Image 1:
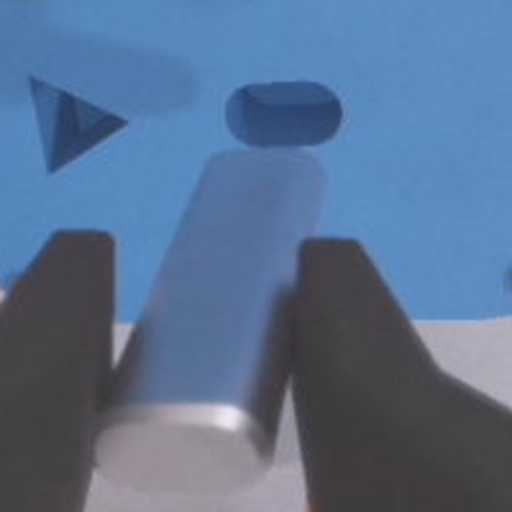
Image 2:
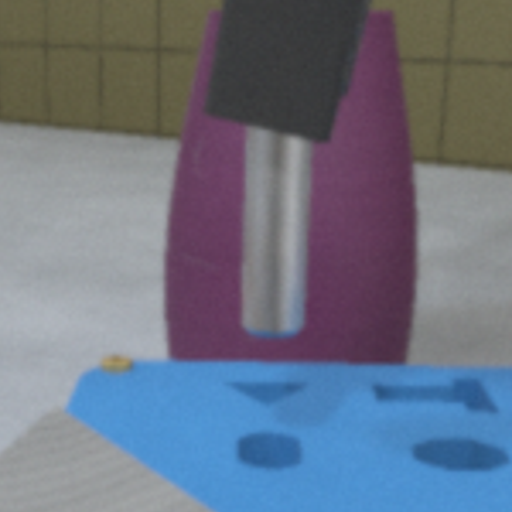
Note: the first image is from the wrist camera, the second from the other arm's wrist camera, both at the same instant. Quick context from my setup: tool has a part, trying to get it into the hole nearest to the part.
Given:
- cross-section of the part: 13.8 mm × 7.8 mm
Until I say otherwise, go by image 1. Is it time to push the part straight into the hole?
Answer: Yes. It's lined up and straight, so push it straight in.

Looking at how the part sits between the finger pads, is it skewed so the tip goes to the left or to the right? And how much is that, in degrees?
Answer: Right, 10°

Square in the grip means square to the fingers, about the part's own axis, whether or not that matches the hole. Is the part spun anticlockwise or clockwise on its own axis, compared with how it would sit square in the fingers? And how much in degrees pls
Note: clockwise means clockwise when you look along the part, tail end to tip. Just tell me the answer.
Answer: Anticlockwise, 9°

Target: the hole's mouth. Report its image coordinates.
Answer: (283, 115)

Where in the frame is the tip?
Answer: (264, 177)

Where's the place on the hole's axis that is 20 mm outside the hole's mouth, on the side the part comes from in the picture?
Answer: (260, 186)

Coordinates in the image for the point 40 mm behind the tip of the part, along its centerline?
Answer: (192, 404)

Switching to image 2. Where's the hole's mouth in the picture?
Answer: (269, 449)

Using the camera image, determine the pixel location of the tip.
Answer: (271, 325)

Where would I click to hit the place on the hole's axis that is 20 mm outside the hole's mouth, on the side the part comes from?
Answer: (275, 303)

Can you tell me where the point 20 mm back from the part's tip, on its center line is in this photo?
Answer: (277, 167)

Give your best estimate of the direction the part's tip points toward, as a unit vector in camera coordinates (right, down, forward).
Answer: [0.00, 0.92, 0.38]

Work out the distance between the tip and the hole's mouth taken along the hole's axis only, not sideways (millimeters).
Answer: 17.1 mm

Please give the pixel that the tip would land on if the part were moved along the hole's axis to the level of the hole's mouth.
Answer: (267, 449)

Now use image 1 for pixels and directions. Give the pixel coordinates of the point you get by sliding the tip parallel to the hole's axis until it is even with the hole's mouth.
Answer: (283, 117)
